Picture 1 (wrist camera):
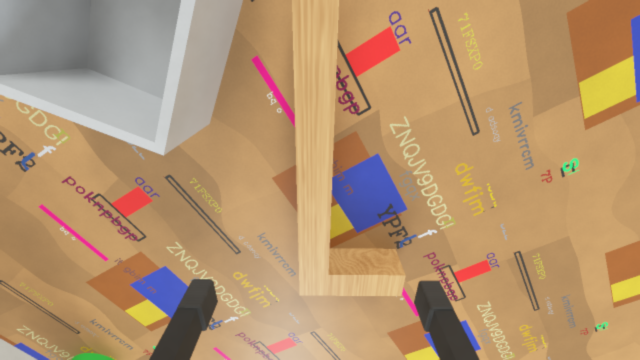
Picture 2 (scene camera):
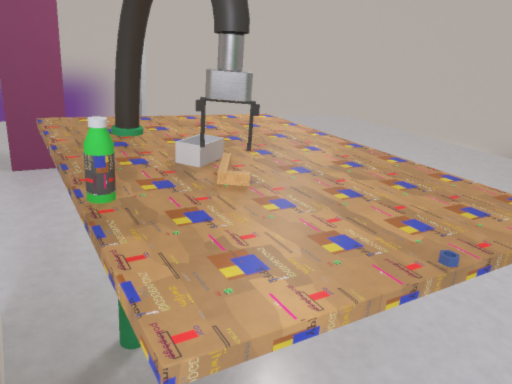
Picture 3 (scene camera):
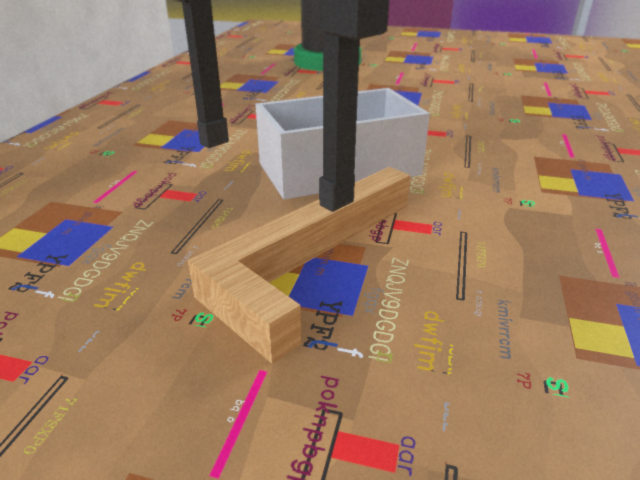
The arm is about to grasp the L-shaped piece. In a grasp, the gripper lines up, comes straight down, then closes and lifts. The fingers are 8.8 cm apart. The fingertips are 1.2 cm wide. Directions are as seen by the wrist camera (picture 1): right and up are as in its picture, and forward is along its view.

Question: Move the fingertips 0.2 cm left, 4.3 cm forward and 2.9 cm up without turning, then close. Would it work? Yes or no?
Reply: Yes

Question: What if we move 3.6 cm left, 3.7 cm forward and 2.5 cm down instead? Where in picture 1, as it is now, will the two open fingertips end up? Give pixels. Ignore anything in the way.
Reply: [179, 307] and [331, 308]

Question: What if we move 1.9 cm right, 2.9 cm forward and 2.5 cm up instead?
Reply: [271, 223] and [430, 224]

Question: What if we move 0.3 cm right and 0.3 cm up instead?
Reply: [222, 284] and [421, 285]

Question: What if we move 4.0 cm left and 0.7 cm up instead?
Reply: [125, 274] and [325, 276]

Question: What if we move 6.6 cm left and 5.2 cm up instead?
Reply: [65, 171] and [266, 173]

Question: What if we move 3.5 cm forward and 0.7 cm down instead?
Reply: [239, 277] and [393, 278]

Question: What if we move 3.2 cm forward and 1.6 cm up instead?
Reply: [238, 238] and [395, 240]

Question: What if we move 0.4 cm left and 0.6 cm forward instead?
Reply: [213, 284] and [402, 285]
